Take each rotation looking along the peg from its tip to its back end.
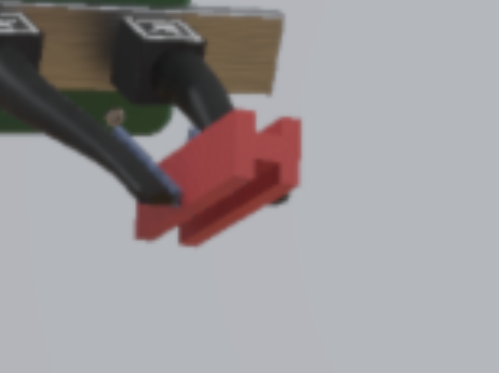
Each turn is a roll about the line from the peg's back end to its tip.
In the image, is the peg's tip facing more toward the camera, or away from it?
toward

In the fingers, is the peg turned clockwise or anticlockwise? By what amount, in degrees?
clockwise, 8°
